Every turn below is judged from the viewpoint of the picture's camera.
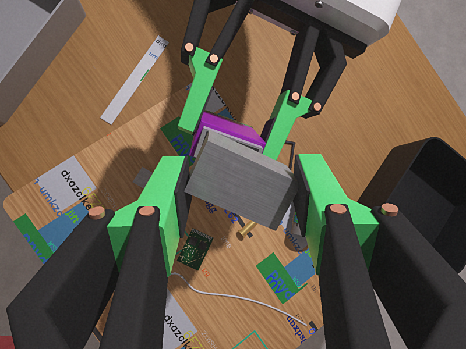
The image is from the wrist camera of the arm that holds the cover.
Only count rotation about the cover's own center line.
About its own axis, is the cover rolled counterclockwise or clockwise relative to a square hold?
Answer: clockwise
